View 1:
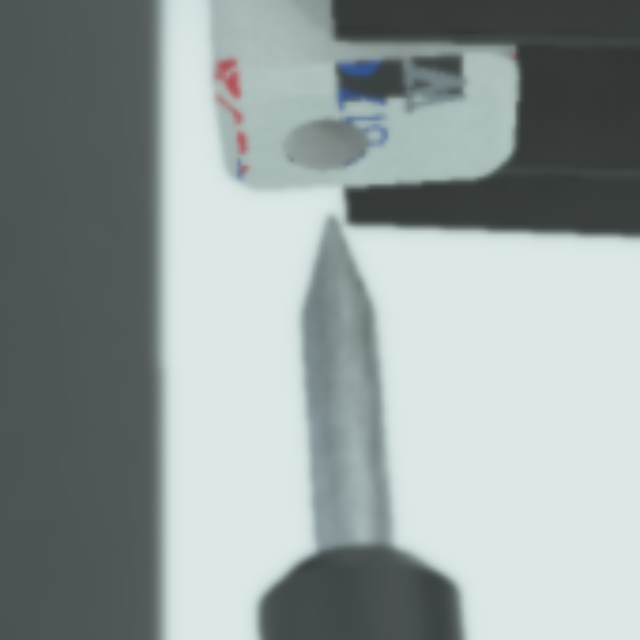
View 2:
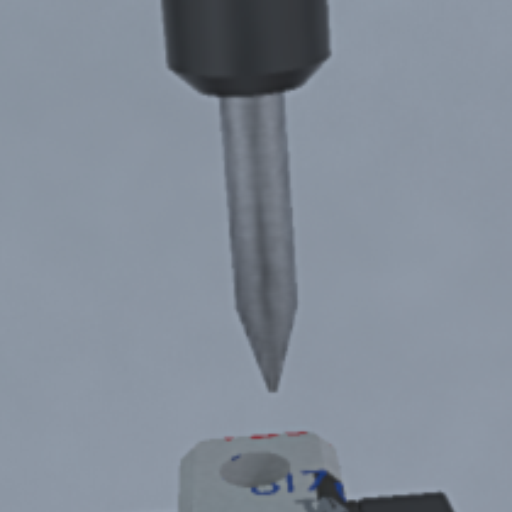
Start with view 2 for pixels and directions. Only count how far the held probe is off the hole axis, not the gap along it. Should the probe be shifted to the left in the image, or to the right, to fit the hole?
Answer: It should be shifted to the left.
